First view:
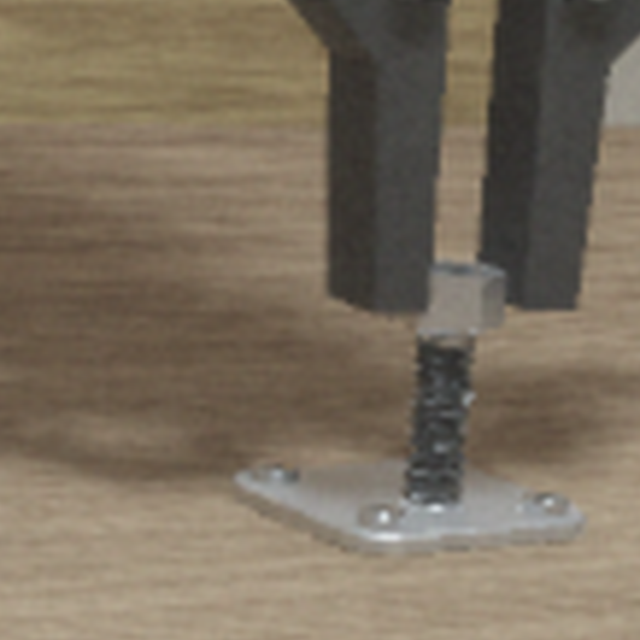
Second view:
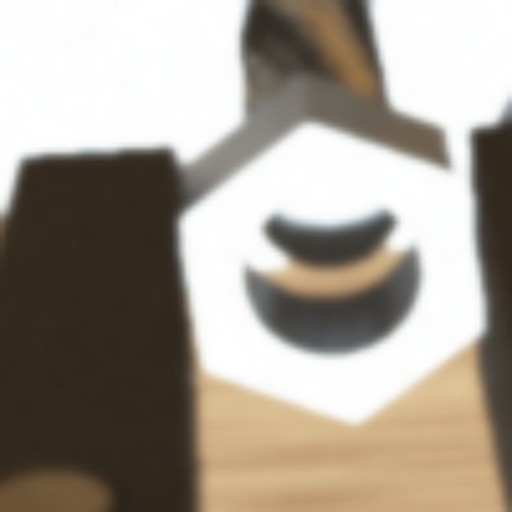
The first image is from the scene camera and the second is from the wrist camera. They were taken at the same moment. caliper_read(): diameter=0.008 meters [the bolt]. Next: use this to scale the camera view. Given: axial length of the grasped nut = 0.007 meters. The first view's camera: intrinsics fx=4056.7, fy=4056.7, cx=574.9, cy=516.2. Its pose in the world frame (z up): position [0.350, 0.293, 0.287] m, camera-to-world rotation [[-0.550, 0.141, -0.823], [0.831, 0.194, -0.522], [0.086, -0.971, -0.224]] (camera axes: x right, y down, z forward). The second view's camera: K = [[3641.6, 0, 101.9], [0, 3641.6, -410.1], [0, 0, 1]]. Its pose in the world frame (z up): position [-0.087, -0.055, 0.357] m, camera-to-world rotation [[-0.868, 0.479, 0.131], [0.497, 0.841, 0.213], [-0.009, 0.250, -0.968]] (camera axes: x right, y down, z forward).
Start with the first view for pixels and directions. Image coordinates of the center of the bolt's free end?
(445, 333)

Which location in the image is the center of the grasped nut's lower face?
(445, 322)

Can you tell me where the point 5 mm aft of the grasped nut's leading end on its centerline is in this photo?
(448, 282)

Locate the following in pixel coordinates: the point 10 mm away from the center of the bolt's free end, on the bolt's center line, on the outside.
(451, 254)

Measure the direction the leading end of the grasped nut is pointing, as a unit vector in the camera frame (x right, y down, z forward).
[-0.09, 0.97, 0.23]

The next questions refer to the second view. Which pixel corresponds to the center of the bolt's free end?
(327, 200)

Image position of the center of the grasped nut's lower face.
(325, 212)

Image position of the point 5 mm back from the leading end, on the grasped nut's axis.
(330, 257)

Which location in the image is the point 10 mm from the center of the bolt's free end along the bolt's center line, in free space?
(339, 291)

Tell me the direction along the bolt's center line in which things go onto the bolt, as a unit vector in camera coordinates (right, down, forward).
[0.01, -0.25, 0.97]

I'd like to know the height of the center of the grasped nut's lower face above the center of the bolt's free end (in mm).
1.4

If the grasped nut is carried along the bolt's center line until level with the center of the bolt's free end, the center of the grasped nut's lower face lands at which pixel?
(323, 200)

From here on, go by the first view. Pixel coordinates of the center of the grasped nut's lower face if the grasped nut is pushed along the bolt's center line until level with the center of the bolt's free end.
(444, 333)

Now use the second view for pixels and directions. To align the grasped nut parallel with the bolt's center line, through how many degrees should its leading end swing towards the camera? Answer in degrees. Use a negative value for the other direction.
0
